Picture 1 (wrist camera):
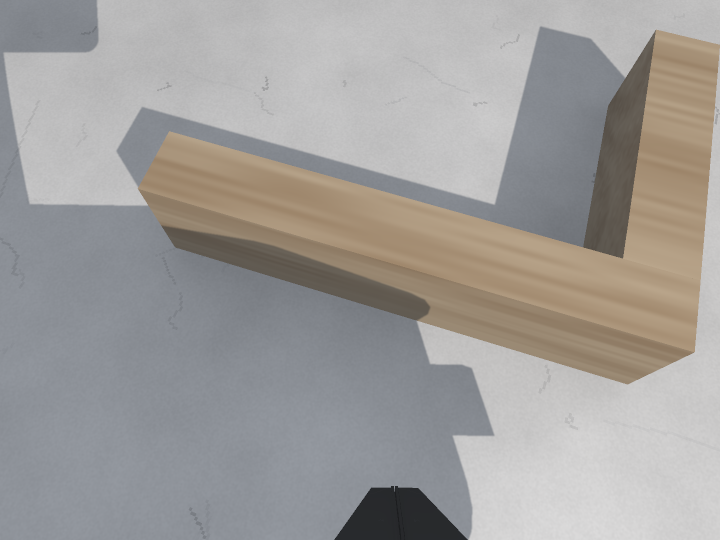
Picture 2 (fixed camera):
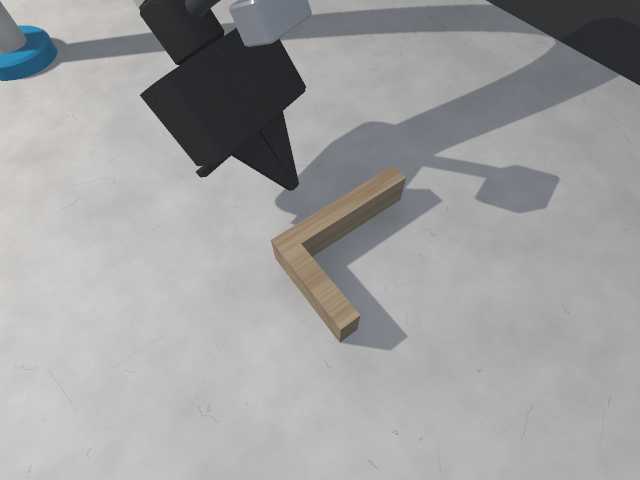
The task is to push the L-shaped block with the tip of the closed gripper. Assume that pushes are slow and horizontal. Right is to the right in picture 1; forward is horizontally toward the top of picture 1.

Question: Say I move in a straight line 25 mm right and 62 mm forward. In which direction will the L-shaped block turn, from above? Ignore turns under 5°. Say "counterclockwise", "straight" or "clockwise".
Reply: straight

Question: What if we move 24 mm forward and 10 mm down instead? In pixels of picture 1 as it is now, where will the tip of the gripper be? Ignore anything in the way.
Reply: (388, 393)

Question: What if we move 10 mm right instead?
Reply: (441, 496)
